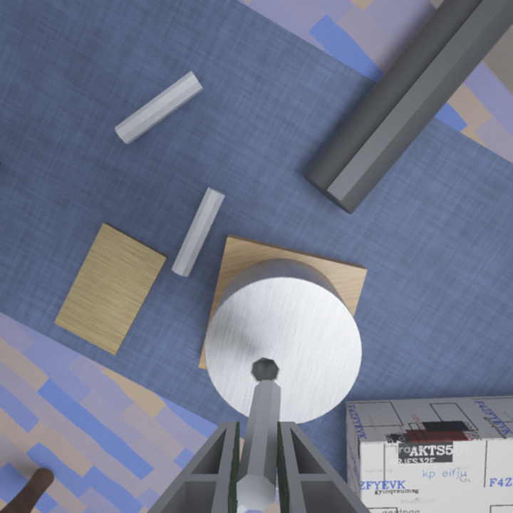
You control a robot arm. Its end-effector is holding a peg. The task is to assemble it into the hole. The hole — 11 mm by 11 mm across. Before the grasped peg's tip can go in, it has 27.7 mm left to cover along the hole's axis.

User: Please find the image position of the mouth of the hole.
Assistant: (264,371)
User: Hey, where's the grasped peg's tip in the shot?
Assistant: (267,392)
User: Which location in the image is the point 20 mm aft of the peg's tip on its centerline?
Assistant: (263,424)
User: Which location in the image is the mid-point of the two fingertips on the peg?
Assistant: (258,447)
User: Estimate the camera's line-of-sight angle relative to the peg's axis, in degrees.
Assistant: 29
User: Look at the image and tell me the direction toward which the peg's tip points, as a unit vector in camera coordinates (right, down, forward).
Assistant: [0.09, -0.17, 0.98]
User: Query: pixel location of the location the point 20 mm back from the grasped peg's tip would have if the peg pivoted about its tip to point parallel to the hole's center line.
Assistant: (267,425)
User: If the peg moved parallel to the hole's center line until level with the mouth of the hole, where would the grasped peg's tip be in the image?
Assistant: (268,359)
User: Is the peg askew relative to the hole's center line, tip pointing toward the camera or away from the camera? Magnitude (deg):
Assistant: 1° away
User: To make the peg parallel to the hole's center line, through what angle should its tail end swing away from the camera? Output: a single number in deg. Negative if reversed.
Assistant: +1
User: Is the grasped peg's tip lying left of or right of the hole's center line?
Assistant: right
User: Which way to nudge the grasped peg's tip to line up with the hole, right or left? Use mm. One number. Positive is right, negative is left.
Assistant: -1.4
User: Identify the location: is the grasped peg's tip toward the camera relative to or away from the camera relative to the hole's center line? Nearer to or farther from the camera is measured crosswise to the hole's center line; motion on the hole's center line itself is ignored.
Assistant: toward
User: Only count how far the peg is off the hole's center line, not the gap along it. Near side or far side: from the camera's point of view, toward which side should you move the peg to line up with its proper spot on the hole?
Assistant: Far side
